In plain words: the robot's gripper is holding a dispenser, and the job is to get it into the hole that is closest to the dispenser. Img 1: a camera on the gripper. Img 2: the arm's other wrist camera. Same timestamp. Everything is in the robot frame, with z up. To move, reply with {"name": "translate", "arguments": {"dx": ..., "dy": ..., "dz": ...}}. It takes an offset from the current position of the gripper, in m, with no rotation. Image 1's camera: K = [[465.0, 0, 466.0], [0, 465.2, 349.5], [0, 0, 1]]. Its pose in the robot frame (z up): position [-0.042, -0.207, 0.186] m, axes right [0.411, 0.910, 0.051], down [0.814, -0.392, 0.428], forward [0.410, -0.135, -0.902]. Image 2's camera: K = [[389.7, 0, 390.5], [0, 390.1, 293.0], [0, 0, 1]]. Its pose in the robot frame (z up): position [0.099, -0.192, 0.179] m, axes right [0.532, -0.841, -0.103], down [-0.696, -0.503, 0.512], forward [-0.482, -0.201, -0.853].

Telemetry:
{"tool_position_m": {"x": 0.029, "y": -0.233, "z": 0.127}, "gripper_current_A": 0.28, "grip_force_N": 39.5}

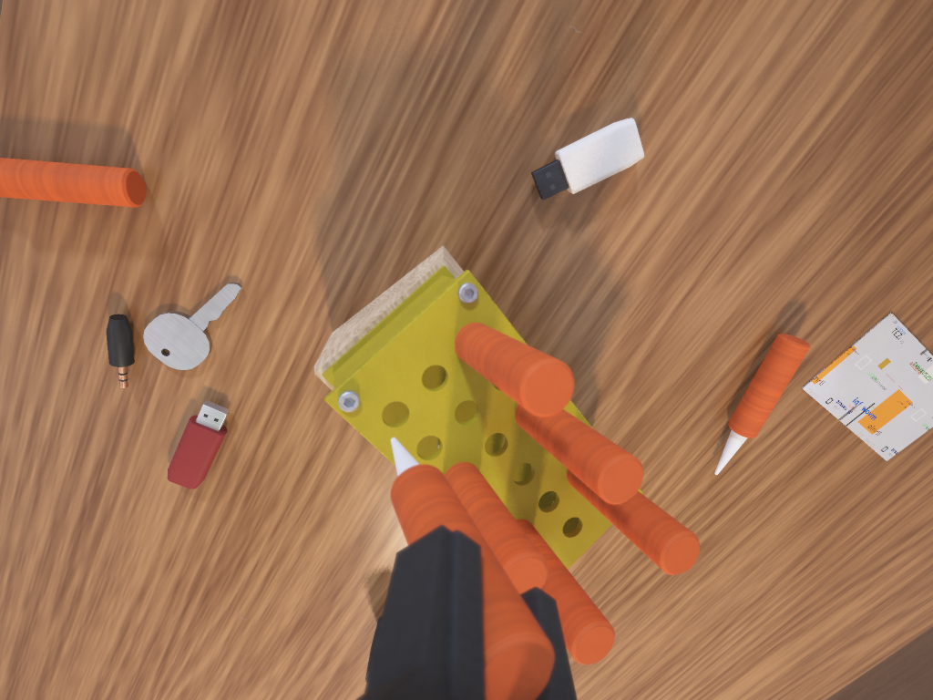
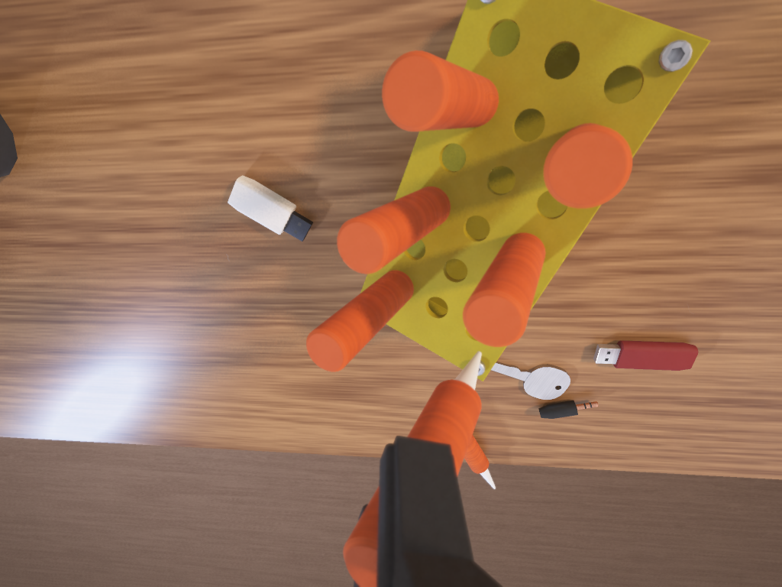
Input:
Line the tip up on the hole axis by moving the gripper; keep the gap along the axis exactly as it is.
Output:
{"name": "translate", "arguments": {"dx": -0.001, "dy": 0.004, "dz": -0.001}}
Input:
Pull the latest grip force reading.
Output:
39.5 N
